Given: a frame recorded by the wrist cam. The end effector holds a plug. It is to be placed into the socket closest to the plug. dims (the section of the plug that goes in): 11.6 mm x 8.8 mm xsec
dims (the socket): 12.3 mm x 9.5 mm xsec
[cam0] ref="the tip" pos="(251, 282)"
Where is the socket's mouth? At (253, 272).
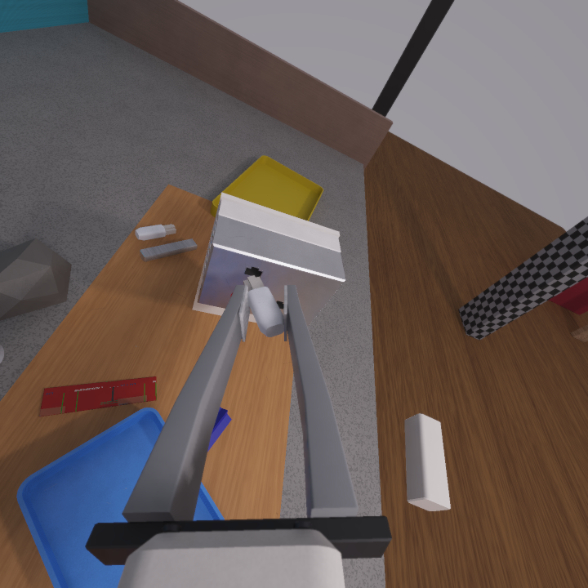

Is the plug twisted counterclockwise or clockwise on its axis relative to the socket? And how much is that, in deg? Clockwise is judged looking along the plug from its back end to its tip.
Counterclockwise, 22°
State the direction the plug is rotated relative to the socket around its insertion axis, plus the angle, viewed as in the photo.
counterclockwise, 22°
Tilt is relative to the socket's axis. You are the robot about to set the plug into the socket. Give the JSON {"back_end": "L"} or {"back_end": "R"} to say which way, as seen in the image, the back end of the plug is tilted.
{"back_end": "R"}
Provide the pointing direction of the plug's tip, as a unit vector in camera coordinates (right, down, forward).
[-0.38, -0.60, 0.70]
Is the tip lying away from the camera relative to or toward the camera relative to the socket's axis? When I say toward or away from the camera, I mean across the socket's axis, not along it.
Toward
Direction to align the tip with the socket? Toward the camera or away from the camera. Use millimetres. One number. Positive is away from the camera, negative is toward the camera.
+7.5
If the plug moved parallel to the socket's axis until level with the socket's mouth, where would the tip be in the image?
(253, 265)
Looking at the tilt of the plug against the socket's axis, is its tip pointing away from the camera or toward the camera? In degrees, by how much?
Away, 13°
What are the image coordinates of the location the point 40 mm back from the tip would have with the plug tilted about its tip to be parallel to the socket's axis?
(247, 330)
